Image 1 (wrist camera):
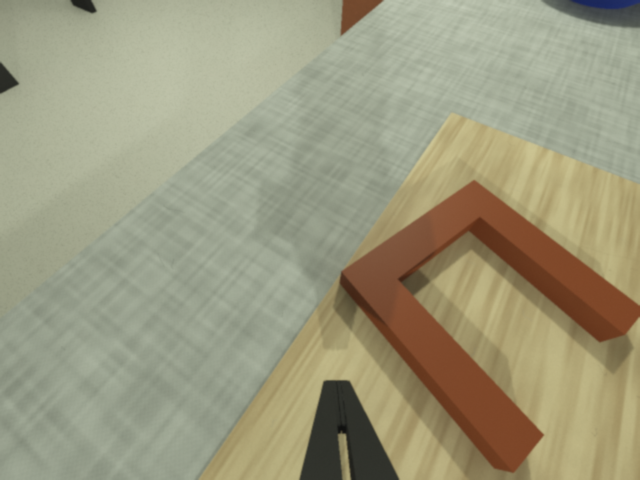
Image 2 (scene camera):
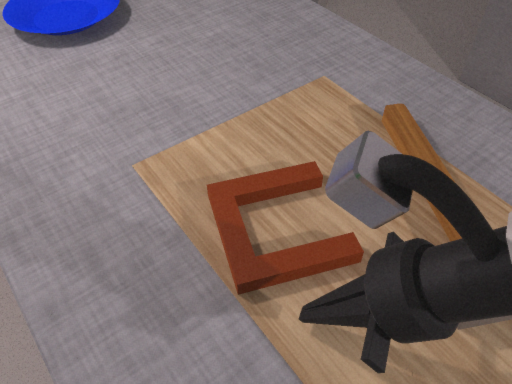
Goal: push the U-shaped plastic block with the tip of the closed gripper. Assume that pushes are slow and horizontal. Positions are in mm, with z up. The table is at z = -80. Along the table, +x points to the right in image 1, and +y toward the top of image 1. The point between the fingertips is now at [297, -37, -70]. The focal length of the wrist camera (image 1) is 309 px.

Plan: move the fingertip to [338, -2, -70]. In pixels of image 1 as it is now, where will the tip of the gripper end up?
[413, 309]

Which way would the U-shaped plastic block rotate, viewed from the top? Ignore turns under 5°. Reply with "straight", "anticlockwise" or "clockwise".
straight
